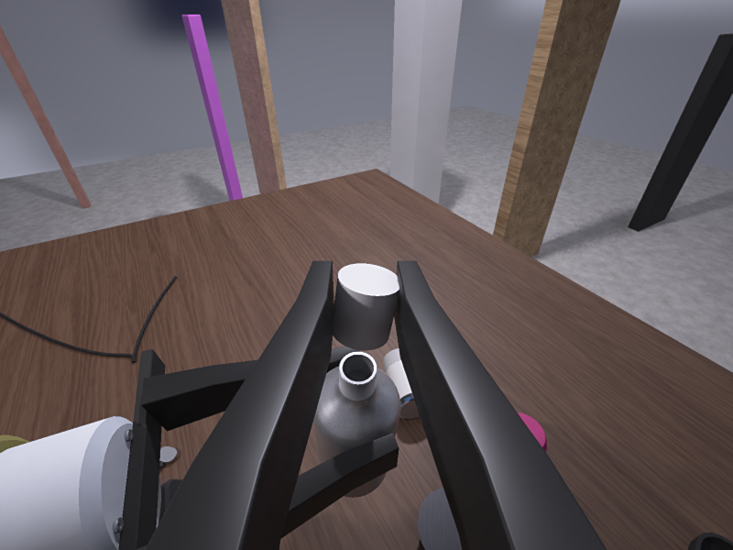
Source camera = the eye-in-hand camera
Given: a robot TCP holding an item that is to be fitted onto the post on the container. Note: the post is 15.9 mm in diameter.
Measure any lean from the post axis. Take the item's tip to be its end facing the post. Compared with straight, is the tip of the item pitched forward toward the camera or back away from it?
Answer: The tip is pitched forward toward the camera.

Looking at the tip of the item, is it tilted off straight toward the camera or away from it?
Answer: Toward

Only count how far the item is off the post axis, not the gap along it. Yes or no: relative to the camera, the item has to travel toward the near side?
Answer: No

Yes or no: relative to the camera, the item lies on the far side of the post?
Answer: No

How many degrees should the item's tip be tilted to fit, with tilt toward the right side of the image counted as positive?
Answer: 6°

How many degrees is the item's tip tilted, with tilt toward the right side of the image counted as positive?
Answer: -6°

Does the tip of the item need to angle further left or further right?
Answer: Further right
